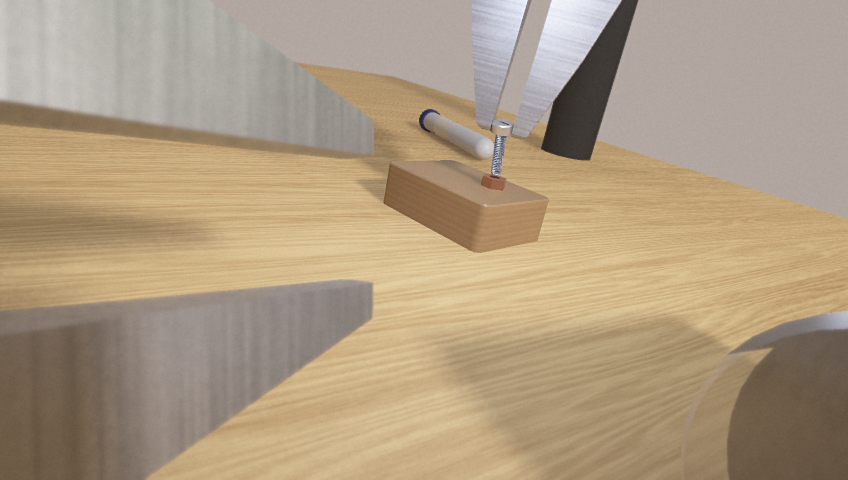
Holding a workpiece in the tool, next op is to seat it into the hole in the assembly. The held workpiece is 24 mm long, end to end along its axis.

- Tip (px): (495, 173)
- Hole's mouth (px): (494, 177)
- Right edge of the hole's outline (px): (500, 178)
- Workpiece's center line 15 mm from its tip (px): (500, 142)
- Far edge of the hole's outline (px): (495, 175)
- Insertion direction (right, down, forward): [-0.18, 0.92, 0.35]
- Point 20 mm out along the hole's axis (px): (505, 134)
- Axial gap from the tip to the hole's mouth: 2.2 mm
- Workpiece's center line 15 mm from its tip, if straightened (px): (503, 140)
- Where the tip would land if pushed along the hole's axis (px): (494, 177)
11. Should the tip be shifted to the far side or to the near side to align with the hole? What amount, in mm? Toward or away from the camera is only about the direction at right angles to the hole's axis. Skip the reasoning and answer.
1.2 mm to the far side
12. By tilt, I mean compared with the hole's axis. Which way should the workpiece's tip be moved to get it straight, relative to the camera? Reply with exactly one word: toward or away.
toward
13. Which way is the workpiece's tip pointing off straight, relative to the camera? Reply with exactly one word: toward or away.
away
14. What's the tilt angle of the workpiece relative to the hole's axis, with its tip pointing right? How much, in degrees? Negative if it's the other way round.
+5
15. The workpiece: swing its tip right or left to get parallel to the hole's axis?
Left
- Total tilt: 14°
